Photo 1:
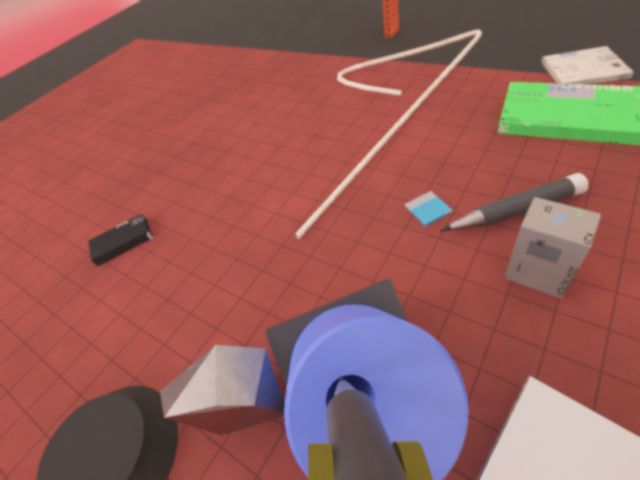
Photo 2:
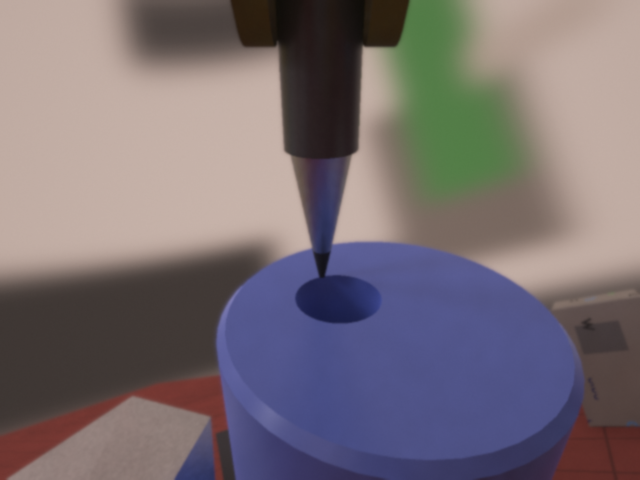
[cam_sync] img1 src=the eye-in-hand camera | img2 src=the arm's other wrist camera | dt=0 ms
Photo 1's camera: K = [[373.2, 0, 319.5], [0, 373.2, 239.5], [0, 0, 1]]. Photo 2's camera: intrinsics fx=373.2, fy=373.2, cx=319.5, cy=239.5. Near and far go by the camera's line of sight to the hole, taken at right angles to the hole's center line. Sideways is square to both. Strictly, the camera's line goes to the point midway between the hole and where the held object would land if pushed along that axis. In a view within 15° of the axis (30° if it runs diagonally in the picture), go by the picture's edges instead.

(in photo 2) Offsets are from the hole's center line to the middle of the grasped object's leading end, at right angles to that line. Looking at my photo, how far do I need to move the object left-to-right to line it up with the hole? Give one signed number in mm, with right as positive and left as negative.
+3.4 mm

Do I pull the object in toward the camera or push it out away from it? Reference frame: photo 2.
Pull it in toward the camera, 6.9 mm.

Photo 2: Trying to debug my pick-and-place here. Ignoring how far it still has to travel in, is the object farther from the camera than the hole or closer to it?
Farther

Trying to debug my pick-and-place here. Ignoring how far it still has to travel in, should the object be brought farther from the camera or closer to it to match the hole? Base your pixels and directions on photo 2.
Closer

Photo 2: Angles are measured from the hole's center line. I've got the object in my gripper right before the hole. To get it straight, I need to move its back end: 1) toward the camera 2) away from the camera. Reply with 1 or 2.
2
